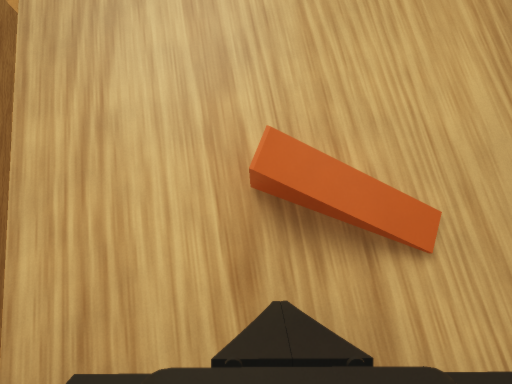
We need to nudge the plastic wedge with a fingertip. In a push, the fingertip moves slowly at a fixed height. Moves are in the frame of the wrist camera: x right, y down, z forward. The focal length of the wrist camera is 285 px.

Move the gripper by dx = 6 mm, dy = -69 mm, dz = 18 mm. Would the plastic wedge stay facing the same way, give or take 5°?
No

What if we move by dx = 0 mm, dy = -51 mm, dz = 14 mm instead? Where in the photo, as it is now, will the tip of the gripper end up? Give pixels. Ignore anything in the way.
(277, 200)

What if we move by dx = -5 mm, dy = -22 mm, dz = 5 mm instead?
(268, 260)

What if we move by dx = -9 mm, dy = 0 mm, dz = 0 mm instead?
(260, 311)
